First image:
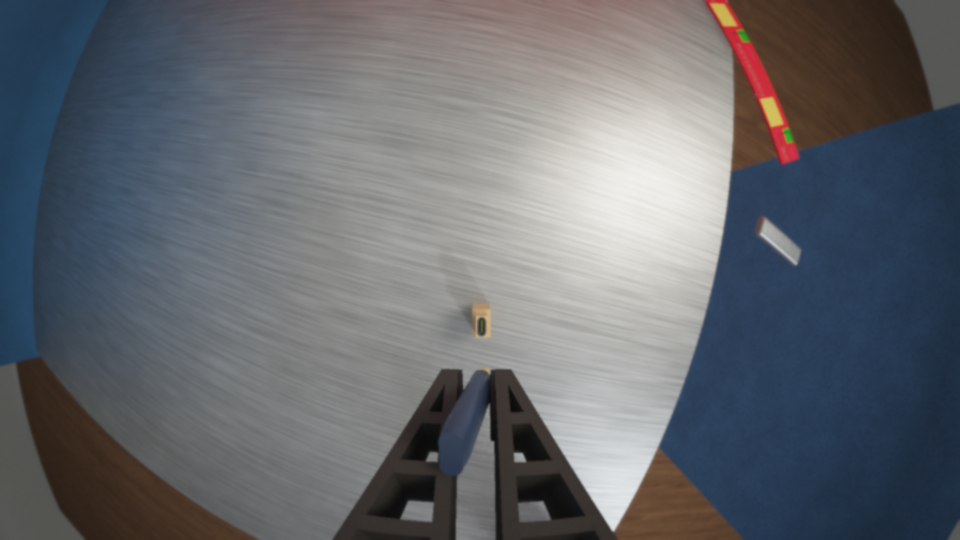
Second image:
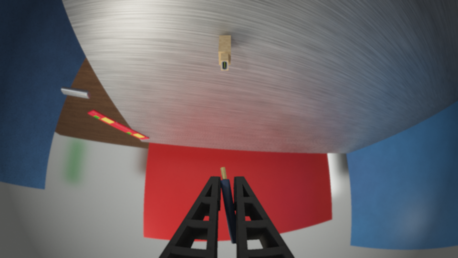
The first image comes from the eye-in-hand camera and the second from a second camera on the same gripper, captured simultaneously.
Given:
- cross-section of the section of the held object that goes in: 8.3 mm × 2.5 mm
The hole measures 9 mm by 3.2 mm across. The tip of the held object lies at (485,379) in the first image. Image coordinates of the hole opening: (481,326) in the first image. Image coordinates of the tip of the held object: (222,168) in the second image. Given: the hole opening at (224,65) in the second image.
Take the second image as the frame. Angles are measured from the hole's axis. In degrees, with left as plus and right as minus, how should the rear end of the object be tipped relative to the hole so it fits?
+10°
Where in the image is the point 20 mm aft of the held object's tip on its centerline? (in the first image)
(473,405)
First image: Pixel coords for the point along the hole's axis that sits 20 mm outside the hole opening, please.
(482,335)
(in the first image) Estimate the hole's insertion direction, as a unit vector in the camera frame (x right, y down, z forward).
[0.00, -0.03, 1.00]
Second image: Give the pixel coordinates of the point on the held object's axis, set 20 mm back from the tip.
(228,202)
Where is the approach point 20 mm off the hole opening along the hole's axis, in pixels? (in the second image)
(224,86)
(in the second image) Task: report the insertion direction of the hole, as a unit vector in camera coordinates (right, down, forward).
[0.00, -0.93, 0.38]
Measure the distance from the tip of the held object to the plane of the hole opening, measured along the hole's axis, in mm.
77.0
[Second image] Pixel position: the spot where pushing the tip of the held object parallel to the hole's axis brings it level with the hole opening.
(224,65)
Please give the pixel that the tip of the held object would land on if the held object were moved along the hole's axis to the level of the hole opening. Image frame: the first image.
(481,327)
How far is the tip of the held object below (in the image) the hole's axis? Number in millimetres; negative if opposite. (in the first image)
0.2
